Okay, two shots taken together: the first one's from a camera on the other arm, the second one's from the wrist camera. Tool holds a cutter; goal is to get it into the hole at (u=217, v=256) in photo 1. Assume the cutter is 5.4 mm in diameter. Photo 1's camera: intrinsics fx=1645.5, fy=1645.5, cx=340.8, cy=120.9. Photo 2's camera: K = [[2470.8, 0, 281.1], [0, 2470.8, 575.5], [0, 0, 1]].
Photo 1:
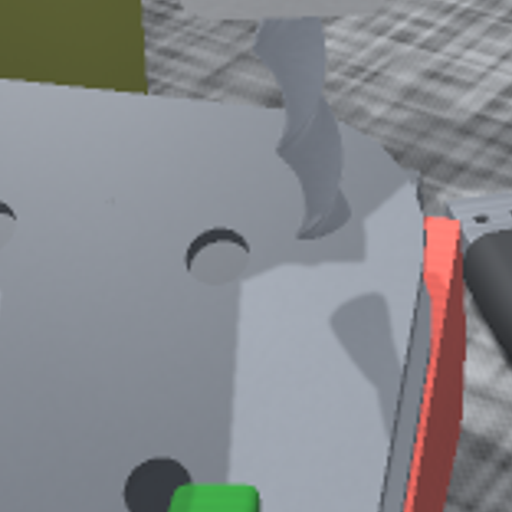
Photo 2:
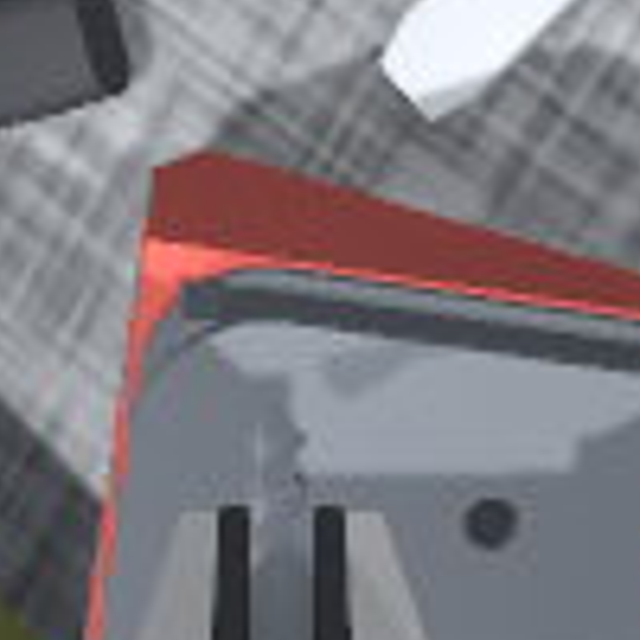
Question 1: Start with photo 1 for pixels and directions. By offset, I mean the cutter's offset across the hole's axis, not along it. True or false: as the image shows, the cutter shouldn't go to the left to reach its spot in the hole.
False

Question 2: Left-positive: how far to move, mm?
9.6 mm

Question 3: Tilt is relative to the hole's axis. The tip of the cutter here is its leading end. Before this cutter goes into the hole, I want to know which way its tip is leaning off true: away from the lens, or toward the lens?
Toward the lens

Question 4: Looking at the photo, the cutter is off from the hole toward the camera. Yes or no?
Yes

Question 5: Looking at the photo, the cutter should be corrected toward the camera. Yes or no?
No

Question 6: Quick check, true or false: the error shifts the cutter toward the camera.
True
